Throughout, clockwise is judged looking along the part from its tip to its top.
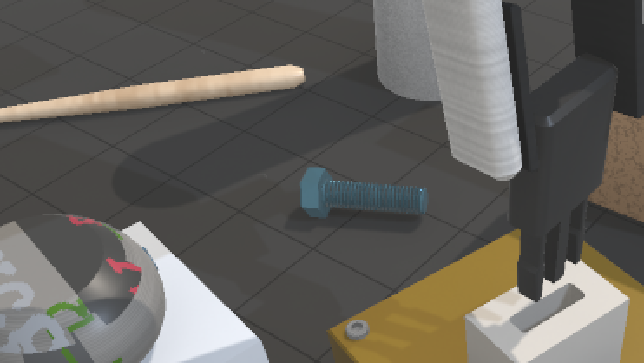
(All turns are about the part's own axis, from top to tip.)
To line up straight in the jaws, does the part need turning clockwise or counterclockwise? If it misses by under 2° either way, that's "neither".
Counterclockwise
